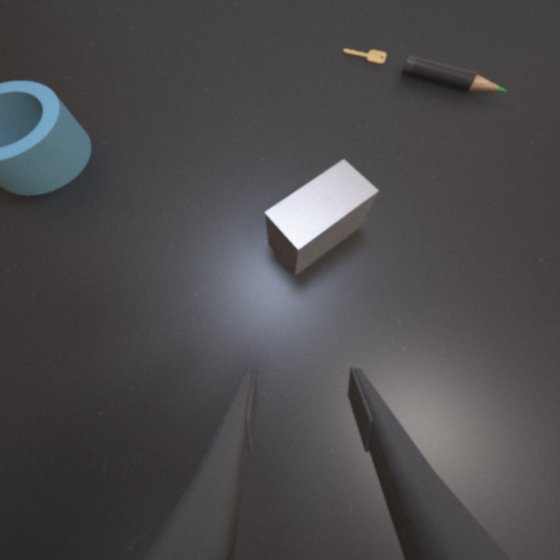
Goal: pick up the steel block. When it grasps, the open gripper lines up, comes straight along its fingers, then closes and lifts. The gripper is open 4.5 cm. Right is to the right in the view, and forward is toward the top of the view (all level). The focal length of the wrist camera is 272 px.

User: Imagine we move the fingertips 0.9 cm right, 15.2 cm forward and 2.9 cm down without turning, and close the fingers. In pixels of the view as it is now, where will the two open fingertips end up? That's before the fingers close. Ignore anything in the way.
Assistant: (277, 172) and (335, 172)

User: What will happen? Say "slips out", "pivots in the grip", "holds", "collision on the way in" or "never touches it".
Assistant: never touches it

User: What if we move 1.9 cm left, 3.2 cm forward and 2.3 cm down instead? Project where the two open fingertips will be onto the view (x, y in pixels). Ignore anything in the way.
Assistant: (230, 324) and (304, 323)

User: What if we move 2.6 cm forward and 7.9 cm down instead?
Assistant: (266, 345) and (323, 345)

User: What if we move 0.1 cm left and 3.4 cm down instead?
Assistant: (260, 380) and (334, 380)

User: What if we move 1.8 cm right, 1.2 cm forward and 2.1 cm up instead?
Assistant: (294, 351) and (398, 351)

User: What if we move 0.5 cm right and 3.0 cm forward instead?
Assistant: (269, 319) and (354, 319)

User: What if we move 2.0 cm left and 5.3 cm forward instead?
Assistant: (223, 279) and (303, 279)

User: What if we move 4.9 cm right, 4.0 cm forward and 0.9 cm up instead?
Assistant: (354, 297) and (443, 297)

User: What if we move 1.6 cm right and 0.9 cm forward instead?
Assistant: (288, 361) and (378, 361)
